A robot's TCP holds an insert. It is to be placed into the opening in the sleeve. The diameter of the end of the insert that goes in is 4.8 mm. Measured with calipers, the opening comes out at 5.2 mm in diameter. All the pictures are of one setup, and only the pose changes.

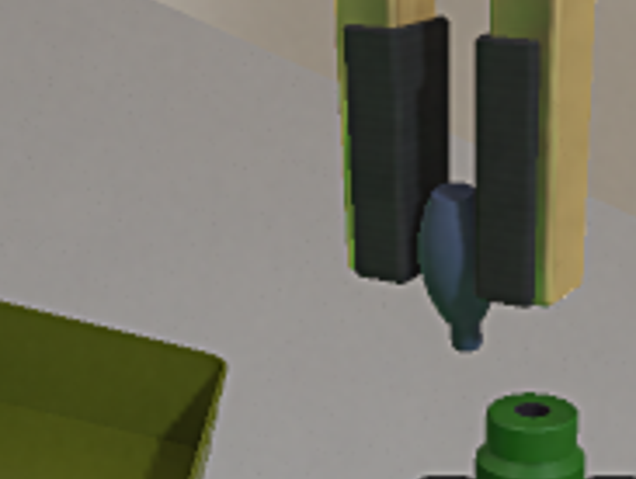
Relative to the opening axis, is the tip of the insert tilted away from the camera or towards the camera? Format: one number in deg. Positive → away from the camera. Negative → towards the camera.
+12
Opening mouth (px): [532, 410]

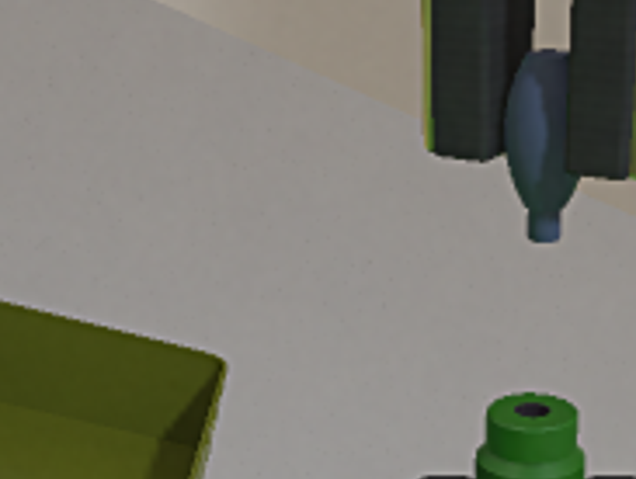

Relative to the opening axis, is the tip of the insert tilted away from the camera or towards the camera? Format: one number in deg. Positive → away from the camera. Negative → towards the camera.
+2
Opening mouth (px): [532, 410]

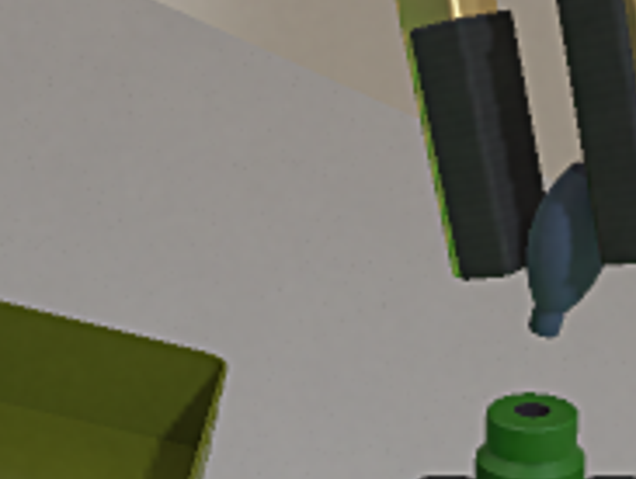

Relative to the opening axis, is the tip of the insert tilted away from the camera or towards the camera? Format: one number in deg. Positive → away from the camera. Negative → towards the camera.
+8
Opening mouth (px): [532, 410]

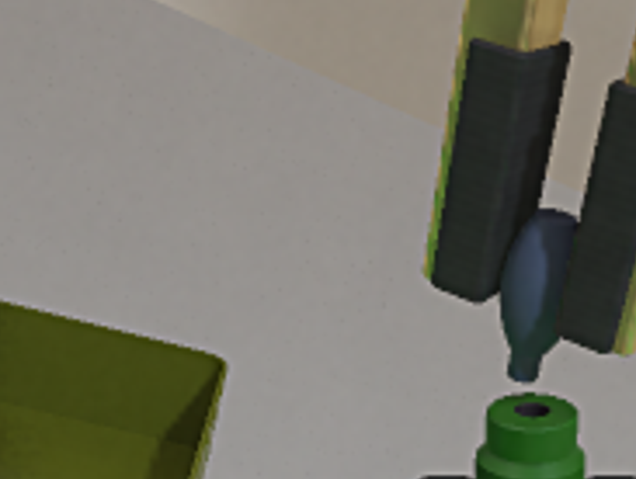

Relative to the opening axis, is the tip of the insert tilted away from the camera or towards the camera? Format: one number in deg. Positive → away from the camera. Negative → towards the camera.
+5
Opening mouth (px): [532, 410]

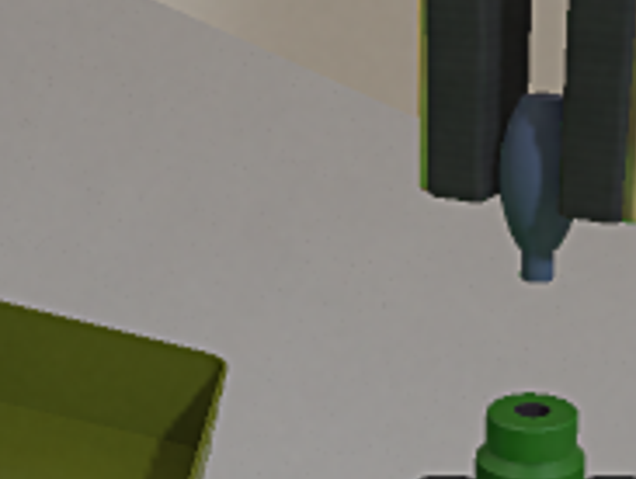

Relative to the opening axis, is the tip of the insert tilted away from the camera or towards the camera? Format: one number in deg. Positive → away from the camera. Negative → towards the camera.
0
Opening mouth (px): [532, 410]

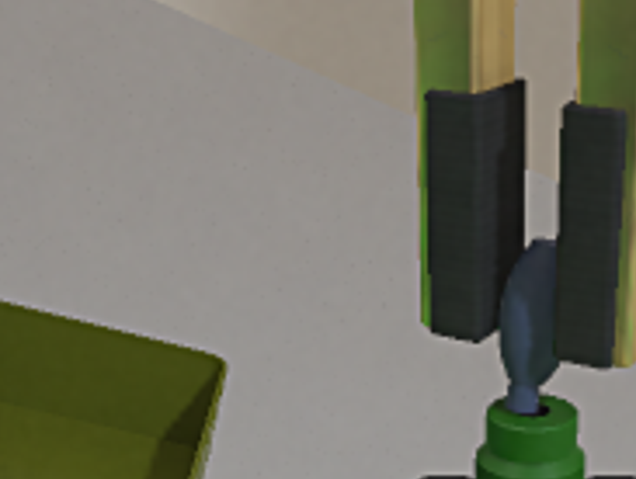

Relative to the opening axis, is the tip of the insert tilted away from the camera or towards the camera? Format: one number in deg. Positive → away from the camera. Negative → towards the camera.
-7
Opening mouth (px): [532, 410]

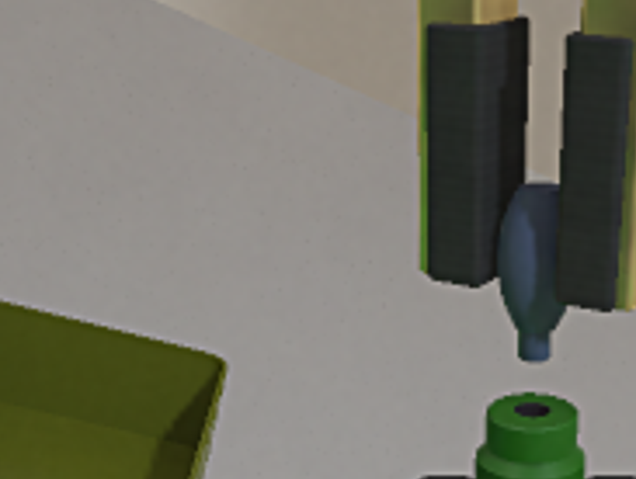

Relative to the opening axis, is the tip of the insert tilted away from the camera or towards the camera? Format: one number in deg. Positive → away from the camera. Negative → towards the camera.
0
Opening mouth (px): [532, 410]

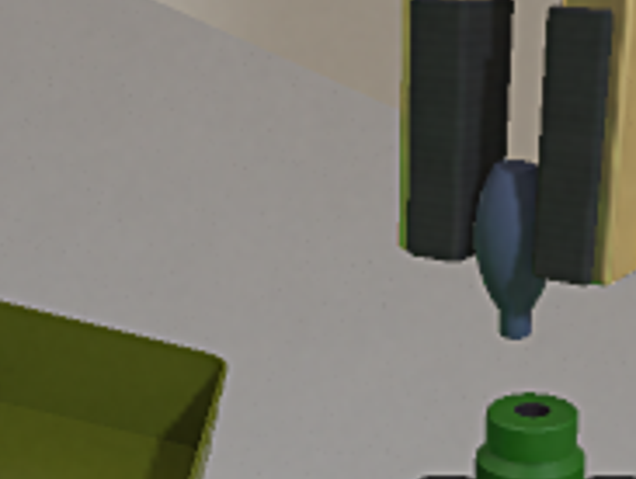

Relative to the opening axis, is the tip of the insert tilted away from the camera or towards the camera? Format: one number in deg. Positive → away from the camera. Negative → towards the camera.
+3
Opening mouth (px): [532, 410]
